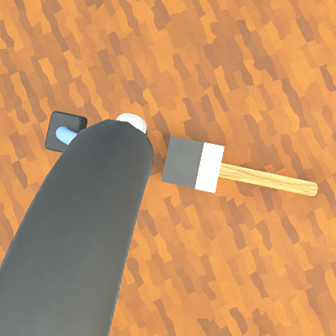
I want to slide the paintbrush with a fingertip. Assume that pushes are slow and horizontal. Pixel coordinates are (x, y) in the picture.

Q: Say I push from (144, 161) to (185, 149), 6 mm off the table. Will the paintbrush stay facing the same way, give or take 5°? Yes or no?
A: No
